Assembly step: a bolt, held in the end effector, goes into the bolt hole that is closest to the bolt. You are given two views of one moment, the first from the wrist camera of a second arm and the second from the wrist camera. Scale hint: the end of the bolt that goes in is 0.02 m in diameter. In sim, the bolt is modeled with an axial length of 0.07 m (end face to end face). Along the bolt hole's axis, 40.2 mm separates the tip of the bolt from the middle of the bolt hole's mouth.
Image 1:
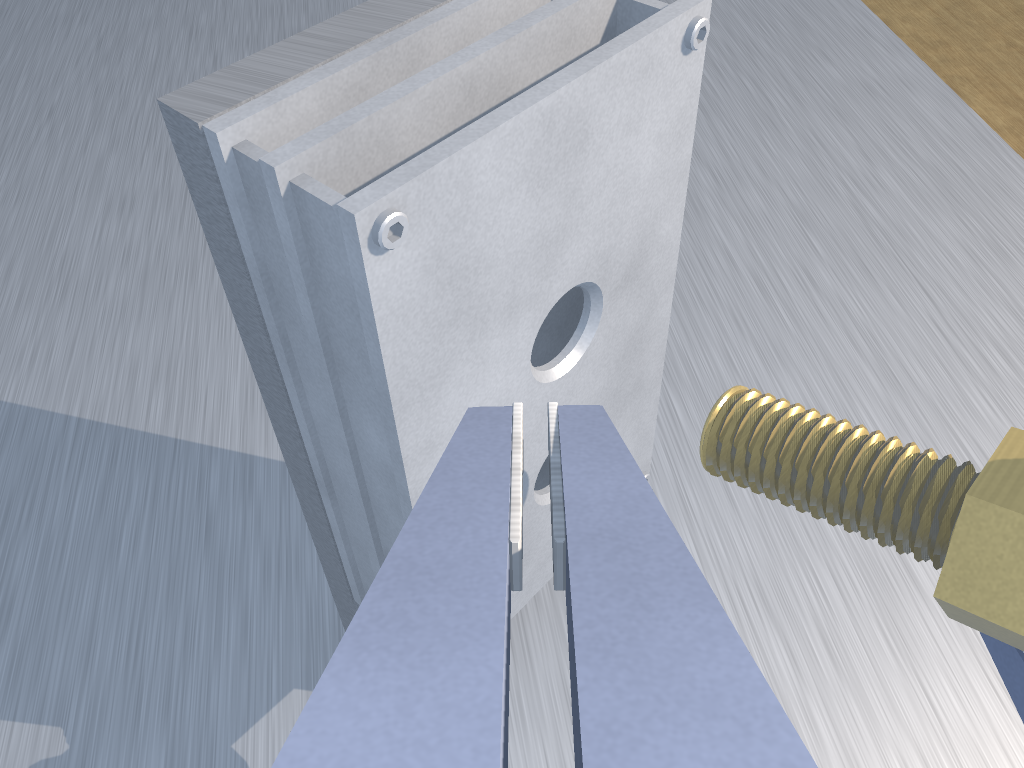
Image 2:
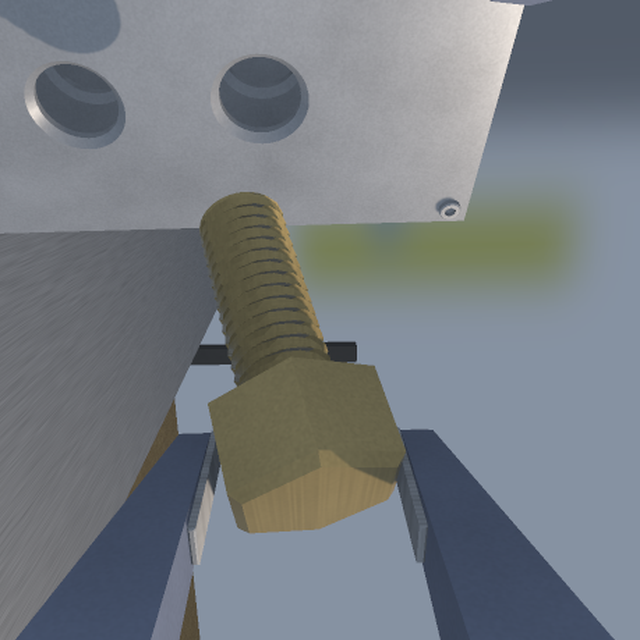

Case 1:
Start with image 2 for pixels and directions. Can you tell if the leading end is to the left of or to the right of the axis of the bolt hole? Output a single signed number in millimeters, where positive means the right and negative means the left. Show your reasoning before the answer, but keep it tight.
Leading end at (240,223), bolt hole at (259,101)
Gap along the axis ≈ 40.2 mm
Pushed straight in, it lands at (245,110)
Its miss has a component of 14.0 px to the left
Scale that way ≈ 3.89 px/mm
Offset = 14.0 / 3.89 = 3.6 mm
Answer: -3.6
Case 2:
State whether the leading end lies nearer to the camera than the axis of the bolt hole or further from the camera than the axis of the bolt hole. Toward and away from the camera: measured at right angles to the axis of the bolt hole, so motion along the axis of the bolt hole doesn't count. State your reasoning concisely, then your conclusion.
Image 2: leading end at (240,223), bolt hole at (259,101)
Image 1: leading end at (724,428), bolt hole at (567,333)
Let g be the gap along the axis, d the offset away from image 2's camera, and s the offset to the right in image 2
s ≈ -3.6 mm
In image 2 it looks 25.4 mm out along the axis: 0.58 g + 0.82 d + 0.01 s = 25.4
In image 1 it looks 37.8 mm out along the axis: 0.89 g + 0.32 d - 0.32 s = 37.8
Solving: g = 40.3 mm, d = 2.5 mm
Answer: further
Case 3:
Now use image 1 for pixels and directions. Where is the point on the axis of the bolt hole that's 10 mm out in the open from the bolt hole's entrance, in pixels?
(603,353)
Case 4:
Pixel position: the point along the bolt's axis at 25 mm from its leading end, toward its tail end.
(839,472)
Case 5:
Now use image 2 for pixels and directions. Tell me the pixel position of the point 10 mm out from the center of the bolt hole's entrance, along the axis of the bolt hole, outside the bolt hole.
(259,127)
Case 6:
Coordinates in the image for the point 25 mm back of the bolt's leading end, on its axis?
(264,307)
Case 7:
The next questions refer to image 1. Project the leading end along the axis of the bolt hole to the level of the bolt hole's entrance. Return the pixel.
(574,340)
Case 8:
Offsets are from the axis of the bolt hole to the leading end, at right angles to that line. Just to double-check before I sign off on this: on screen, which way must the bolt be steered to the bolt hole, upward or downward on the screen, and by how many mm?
Upward, 0.7 mm
